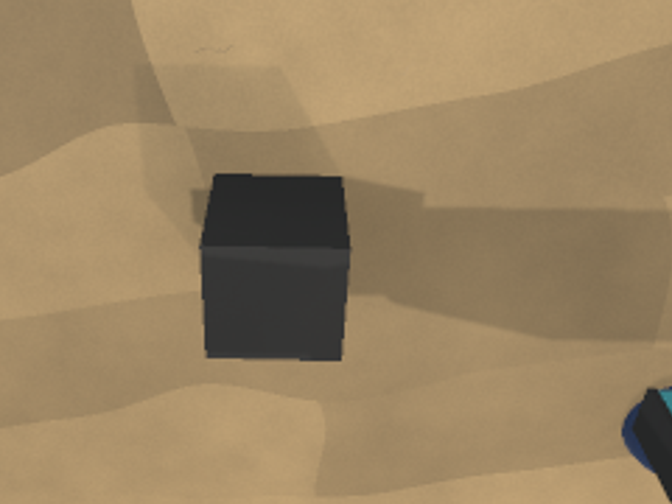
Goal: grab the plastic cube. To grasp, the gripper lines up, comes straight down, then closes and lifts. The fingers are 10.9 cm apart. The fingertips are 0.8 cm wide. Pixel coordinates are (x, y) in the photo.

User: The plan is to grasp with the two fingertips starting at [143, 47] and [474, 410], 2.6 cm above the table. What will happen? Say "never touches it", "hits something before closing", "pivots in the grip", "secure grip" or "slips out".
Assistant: slips out
